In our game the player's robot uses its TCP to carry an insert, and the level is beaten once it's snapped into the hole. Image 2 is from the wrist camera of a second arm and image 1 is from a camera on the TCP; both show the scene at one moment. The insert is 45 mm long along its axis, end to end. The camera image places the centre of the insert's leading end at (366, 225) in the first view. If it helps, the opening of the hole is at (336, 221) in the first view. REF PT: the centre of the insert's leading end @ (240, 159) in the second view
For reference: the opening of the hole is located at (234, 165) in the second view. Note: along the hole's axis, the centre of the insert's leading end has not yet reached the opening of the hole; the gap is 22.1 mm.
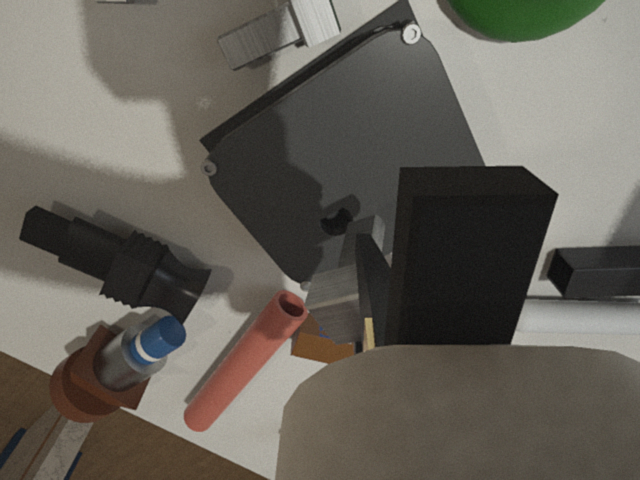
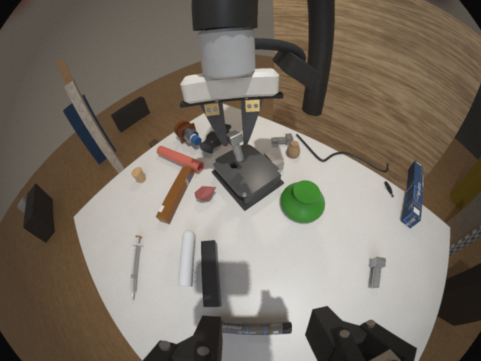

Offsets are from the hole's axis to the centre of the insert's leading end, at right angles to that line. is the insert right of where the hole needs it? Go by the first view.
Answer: yes
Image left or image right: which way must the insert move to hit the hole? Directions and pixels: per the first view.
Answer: Image left
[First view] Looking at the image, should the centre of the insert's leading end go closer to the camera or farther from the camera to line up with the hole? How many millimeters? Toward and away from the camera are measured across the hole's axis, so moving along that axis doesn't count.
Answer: 9 mm farther
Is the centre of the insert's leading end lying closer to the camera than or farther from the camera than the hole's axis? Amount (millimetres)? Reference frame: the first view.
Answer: 9 mm closer
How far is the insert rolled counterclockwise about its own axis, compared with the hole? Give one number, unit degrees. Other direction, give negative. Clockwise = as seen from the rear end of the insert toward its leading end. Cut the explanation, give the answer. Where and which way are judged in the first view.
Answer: -3
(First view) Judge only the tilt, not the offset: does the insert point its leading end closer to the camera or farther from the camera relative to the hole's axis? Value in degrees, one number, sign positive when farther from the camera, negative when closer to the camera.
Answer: -7
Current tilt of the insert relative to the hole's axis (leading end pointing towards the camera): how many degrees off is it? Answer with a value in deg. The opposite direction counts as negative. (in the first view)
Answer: +7
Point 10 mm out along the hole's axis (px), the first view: (337, 233)
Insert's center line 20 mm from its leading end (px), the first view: (359, 262)
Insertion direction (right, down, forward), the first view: [0.00, -0.53, 0.85]
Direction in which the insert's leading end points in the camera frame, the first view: [0.20, -0.64, 0.74]
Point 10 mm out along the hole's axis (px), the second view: (233, 161)
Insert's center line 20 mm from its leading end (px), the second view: (237, 148)
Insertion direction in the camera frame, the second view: [0.07, 0.62, 0.78]
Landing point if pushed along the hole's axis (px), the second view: (241, 169)
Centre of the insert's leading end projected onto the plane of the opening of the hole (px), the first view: (360, 198)
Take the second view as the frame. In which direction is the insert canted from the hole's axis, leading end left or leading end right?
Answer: Right
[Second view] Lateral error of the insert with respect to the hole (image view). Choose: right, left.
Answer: Right
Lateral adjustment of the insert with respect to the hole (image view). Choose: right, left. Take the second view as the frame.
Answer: Left
